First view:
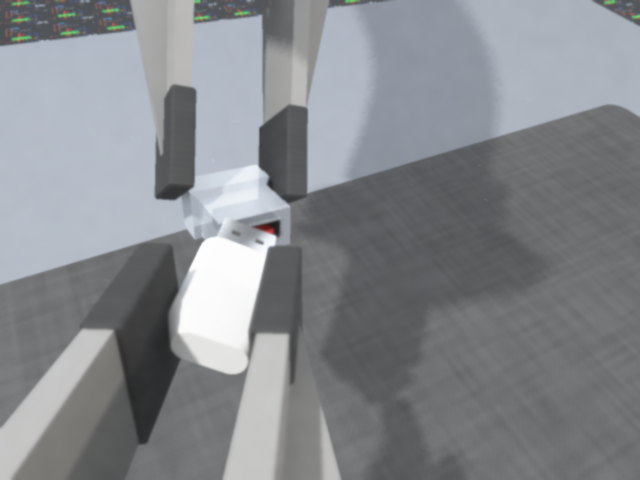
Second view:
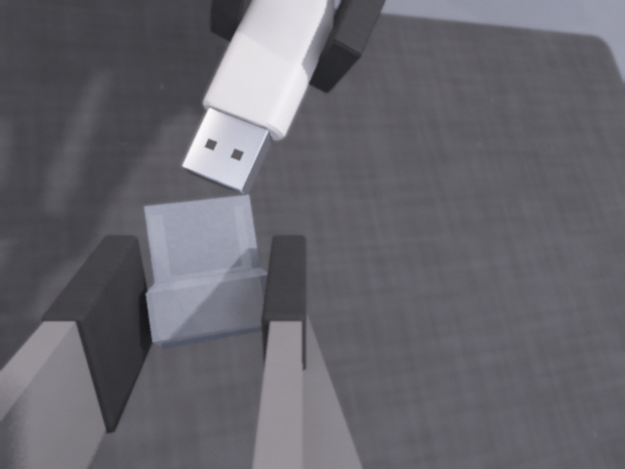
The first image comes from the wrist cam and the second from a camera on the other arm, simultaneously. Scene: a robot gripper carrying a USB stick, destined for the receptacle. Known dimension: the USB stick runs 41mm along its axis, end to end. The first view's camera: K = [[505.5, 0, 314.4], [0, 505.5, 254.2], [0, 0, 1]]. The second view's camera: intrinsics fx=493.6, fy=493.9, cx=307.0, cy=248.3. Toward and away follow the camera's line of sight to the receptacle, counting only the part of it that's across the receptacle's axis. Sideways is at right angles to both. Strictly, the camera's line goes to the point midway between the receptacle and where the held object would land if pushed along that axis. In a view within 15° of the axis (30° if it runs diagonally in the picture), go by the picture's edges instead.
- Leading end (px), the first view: (248, 234)
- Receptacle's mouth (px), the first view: (256, 234)
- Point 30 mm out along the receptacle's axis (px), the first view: (322, 307)
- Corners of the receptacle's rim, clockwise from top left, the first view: (230, 231), (280, 219), (280, 237), (232, 250)
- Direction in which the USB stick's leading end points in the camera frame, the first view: [0.03, -0.47, 0.88]
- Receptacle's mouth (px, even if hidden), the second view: (197, 205)
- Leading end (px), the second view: (214, 182)
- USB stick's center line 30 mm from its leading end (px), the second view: (281, 36)
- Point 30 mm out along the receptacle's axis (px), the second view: (174, 47)
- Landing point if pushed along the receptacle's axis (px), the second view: (217, 200)
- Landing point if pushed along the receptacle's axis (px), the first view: (242, 227)

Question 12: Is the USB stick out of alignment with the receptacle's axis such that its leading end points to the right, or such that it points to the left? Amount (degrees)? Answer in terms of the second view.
Left, 32°

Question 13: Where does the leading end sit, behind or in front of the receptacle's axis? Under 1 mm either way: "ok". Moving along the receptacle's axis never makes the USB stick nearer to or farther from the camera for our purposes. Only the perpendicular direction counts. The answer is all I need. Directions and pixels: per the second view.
In front

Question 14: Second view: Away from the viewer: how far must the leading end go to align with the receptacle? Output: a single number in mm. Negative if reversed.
2.5

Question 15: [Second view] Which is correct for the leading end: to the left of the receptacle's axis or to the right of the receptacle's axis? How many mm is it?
Right, 3.6 mm

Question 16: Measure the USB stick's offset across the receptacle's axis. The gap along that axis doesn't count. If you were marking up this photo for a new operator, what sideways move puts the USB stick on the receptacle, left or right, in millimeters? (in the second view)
Left, 3.6 mm

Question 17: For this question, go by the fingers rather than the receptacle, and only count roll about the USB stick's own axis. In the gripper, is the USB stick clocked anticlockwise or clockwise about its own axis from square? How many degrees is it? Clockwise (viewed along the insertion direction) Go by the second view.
Clockwise, 22°

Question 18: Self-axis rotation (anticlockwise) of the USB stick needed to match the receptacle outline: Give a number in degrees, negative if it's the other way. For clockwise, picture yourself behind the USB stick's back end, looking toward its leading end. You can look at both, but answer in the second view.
22

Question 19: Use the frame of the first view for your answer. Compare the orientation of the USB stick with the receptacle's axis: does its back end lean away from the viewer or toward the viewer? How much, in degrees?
Toward, 23°

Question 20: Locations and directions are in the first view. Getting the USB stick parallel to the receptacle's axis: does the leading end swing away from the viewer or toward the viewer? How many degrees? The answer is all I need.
Toward, 23°

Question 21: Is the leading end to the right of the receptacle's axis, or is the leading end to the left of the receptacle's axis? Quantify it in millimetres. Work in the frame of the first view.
Left, 1.4 mm
